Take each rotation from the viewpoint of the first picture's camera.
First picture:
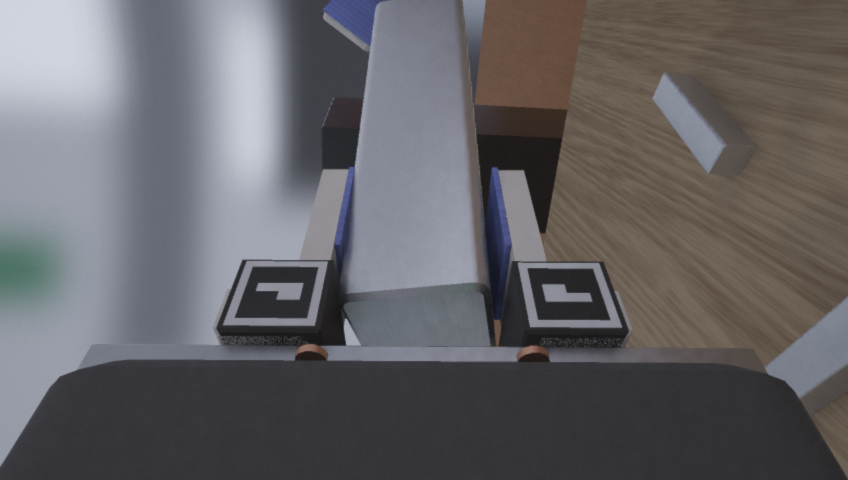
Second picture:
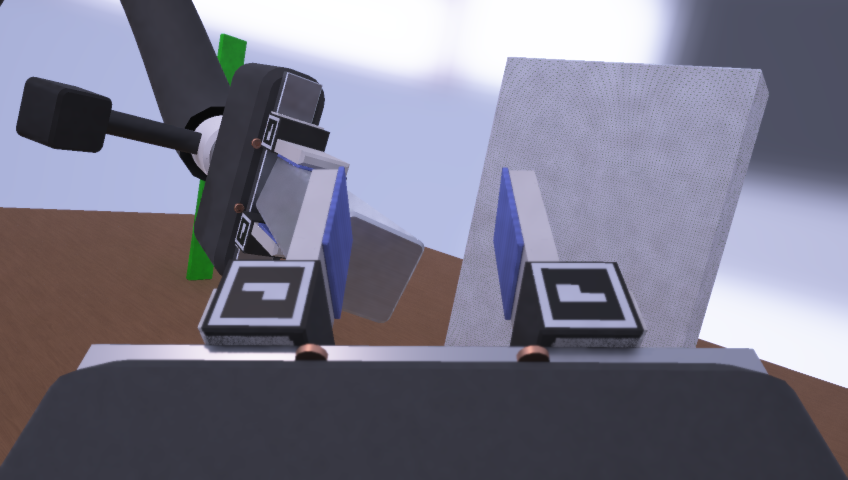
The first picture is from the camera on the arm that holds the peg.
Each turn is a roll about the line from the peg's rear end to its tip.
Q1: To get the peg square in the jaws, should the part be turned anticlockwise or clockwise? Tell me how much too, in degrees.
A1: 10° clockwise
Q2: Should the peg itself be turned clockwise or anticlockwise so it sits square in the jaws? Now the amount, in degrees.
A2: 10° clockwise
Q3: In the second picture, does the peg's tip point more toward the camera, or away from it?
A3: Toward
